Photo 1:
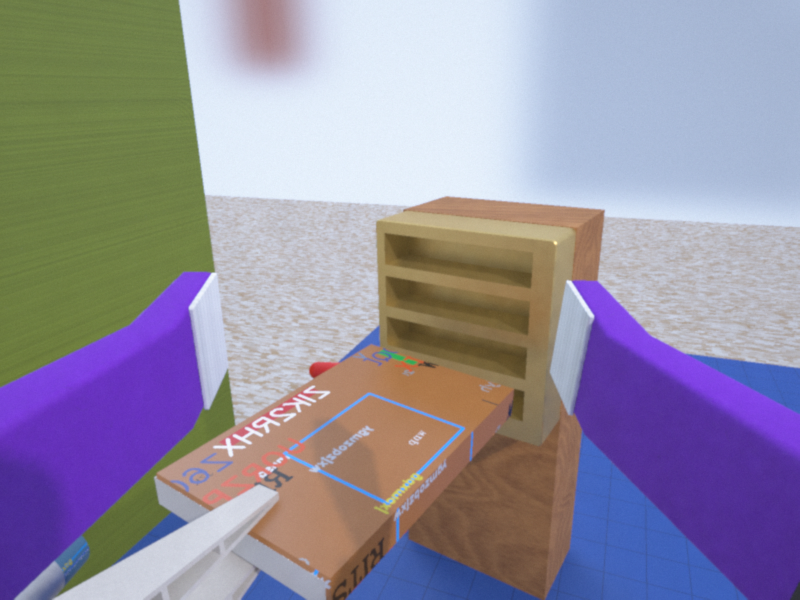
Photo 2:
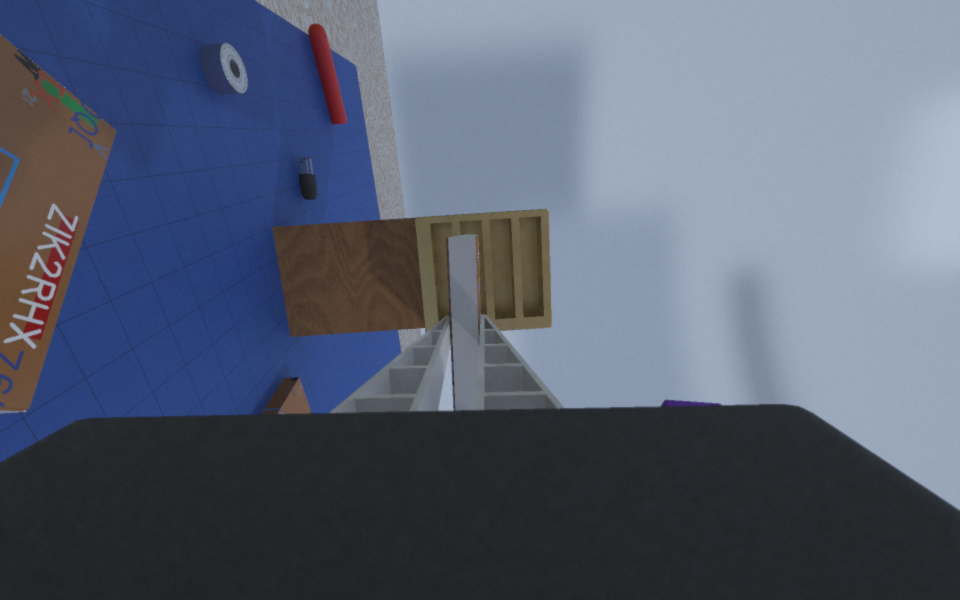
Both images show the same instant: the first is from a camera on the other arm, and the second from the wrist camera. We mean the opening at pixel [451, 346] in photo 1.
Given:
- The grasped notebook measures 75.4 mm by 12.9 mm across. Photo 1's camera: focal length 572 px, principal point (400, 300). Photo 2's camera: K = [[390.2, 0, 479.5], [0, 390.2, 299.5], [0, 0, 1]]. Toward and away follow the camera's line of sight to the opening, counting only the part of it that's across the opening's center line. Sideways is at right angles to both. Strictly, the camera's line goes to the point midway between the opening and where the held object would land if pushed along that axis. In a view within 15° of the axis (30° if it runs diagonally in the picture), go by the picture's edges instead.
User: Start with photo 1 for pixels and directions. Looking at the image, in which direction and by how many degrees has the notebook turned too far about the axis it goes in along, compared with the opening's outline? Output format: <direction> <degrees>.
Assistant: clockwise 2
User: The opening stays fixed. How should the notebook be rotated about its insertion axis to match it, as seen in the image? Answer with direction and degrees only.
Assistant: counterclockwise 2 degrees
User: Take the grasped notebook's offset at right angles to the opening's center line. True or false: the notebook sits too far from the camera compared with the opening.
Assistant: False
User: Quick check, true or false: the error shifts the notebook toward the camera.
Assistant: True
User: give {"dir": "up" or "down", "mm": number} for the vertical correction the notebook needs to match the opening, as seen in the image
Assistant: {"dir": "up", "mm": 7.2}
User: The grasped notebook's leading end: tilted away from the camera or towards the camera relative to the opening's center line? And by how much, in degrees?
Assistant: 1° towards
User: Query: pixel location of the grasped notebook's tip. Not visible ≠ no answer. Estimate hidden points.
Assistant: (437, 376)
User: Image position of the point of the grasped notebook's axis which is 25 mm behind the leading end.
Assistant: (408, 399)
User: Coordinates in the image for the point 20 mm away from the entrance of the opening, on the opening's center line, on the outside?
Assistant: (432, 361)
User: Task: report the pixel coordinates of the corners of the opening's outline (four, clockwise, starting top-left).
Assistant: (386, 316), (527, 347), (525, 379), (387, 344)
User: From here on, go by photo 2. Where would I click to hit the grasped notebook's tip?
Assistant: (471, 287)
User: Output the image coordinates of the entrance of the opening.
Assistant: (473, 272)
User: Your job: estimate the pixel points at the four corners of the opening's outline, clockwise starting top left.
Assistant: (459, 221), (481, 220), (487, 319), (466, 321)
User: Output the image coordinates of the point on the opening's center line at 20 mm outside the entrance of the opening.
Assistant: (473, 275)
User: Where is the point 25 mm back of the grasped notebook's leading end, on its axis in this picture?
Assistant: (470, 292)
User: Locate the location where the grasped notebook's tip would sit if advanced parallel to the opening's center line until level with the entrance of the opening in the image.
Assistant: (471, 281)
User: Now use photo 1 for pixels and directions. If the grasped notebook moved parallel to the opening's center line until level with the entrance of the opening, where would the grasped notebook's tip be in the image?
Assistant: (465, 354)
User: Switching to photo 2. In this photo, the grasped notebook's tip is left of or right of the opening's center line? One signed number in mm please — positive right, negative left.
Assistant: -2.1
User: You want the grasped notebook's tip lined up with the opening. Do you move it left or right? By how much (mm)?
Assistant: 2.1 mm right
